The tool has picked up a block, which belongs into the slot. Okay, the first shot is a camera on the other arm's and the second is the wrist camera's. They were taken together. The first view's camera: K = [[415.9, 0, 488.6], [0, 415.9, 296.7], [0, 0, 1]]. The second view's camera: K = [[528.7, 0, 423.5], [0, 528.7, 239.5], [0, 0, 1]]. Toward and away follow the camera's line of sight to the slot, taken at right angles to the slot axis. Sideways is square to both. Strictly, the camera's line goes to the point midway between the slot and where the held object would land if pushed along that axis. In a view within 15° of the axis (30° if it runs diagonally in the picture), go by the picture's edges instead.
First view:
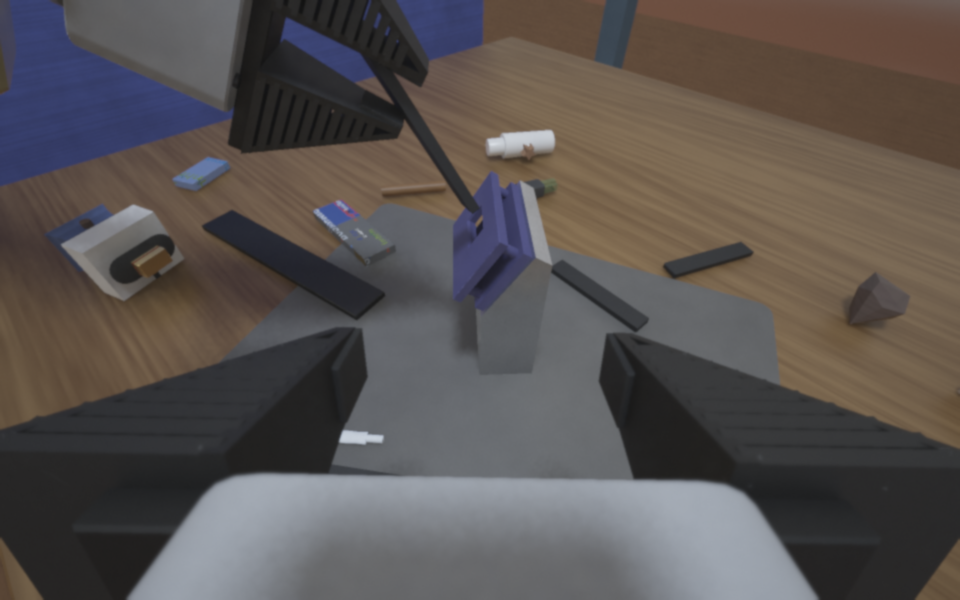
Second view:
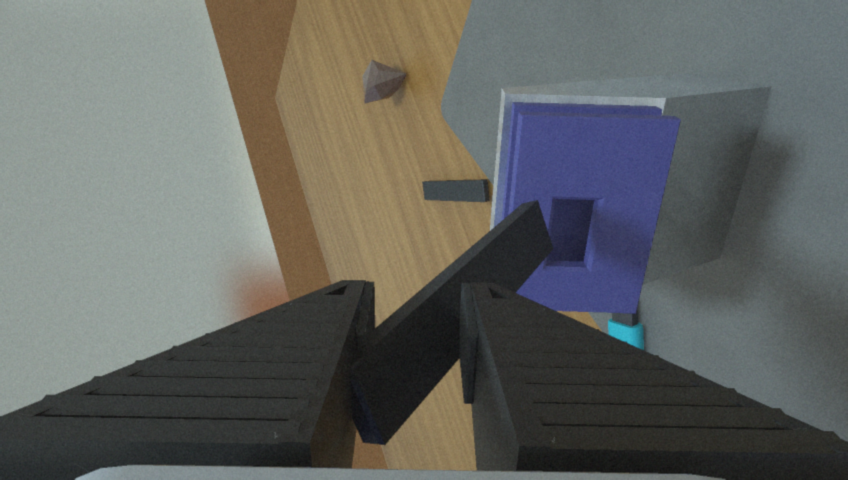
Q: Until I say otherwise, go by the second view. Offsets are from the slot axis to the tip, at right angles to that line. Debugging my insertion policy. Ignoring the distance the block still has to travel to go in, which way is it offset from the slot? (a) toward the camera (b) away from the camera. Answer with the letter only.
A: a
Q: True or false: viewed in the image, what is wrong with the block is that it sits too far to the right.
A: False
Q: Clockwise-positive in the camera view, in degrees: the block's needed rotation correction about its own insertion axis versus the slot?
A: 25°
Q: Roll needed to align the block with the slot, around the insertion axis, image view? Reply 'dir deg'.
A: cw 25
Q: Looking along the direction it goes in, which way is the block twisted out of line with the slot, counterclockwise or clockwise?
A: It's twisted 25° counterclockwise out of line.
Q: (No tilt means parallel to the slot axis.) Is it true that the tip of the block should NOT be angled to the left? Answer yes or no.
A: no
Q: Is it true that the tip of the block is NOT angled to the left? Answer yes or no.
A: yes
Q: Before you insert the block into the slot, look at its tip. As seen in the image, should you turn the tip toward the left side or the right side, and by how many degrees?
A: The left side, 26 degrees
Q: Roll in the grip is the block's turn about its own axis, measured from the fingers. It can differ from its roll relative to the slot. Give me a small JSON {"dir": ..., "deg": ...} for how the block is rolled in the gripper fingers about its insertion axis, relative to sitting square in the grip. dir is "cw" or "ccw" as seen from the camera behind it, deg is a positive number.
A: {"dir": "ccw", "deg": 25}
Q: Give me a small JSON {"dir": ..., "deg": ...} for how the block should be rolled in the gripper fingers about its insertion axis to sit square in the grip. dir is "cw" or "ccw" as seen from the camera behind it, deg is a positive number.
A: {"dir": "cw", "deg": 25}
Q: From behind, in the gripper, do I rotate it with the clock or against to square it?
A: with
